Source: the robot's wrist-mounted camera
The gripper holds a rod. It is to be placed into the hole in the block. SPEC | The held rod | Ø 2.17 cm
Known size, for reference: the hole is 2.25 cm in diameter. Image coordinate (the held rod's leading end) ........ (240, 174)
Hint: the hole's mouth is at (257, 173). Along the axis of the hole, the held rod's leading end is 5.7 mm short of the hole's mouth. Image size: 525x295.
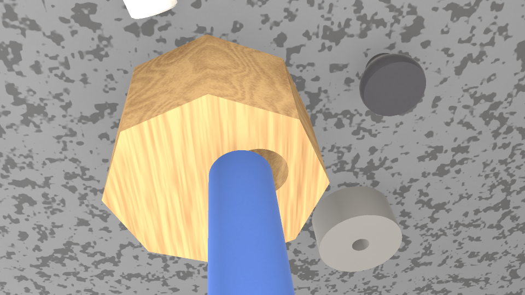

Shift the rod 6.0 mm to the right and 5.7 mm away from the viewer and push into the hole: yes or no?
No. Tilt the rod's tail end 6° away from the viewer, pivoting on its leading end. Then make that move, and push it straight in.
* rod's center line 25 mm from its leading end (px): (244, 220)
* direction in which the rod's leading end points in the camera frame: [-0.09, -0.52, 0.85]
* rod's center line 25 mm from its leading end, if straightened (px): (245, 227)
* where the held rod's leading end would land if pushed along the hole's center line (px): (239, 163)
